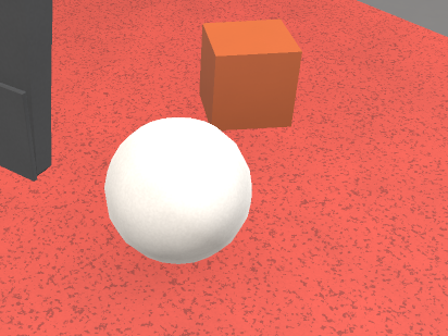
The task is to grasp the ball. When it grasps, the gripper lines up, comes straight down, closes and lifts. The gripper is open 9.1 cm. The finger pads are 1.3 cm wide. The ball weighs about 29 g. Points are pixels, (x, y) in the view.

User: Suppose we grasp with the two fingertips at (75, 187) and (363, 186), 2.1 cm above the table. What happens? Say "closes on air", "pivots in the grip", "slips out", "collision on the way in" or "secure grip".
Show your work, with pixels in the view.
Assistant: Way in: clear.
The fingers overlap it by 2.4 cm from their tips.
Width at the pads: 4.4 cm
Once gripped, the pads press on it head-on.
Weight: about 29 g
Center of mass: (177, 190), 0.4 cm horizontally from the middle of where it's gripped
The pads can hold that.
Answer: secure grip
